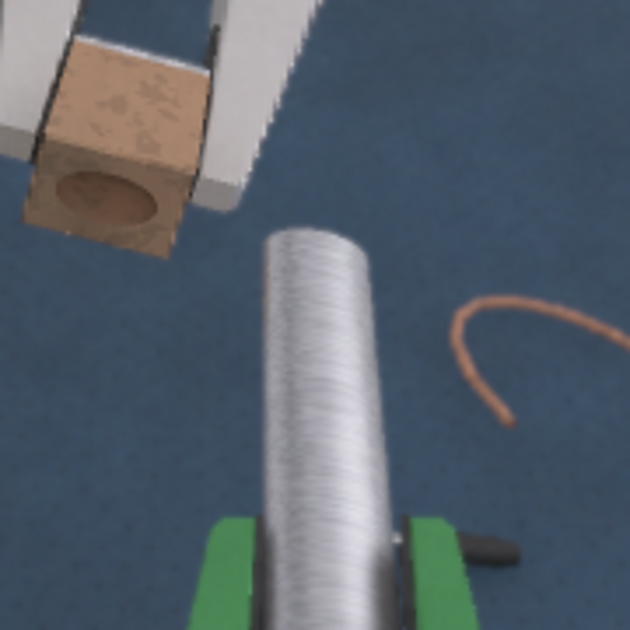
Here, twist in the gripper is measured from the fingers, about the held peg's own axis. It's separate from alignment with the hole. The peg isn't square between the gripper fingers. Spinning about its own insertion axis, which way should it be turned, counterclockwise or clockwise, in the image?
counterclockwise

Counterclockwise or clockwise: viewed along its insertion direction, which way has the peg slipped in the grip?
It has slipped clockwise in the grip.

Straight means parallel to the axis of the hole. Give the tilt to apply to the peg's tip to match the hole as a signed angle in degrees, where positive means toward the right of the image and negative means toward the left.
+2°

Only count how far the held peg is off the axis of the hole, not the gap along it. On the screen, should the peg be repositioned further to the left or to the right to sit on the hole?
It should be repositioned further to the left.

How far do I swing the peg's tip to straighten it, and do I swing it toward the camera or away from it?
3°, away from the camera
